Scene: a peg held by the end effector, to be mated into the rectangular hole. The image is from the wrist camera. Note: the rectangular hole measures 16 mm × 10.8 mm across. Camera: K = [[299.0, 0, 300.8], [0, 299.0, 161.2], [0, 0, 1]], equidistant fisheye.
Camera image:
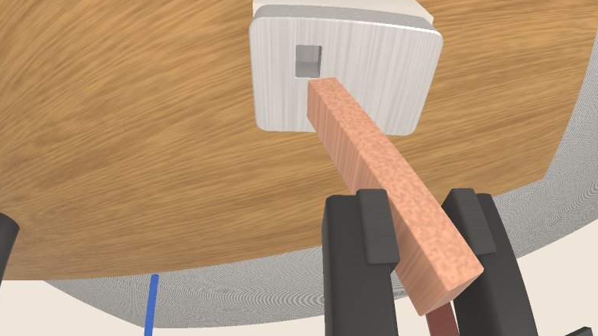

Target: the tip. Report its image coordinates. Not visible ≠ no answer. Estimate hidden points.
(320, 97)
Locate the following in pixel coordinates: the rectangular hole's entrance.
(308, 62)
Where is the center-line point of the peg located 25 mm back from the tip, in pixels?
(349, 138)
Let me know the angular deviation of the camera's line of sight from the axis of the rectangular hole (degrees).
27.5
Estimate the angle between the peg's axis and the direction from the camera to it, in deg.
37.6
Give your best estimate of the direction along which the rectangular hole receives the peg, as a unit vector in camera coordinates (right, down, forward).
[0.00, -0.73, 0.69]
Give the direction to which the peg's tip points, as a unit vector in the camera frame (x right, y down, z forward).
[-0.31, -0.66, 0.69]
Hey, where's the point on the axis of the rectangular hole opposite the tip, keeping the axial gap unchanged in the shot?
(309, 95)
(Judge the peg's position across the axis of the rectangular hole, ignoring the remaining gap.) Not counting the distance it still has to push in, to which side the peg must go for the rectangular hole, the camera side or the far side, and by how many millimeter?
To the camera side, 1.1 mm.
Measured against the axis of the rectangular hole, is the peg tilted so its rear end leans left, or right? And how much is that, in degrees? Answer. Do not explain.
18.4° right
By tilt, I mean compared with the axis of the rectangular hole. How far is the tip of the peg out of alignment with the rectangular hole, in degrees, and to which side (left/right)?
18.4 degrees, left
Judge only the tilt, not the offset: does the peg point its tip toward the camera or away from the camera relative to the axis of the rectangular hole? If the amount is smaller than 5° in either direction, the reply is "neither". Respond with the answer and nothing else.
neither
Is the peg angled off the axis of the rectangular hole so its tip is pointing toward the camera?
No
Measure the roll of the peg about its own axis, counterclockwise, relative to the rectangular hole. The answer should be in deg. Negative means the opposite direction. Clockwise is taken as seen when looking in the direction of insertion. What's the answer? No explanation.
0.6
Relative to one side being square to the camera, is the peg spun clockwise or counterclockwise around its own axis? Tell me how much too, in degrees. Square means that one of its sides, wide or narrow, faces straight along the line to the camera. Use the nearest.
32.9° clockwise
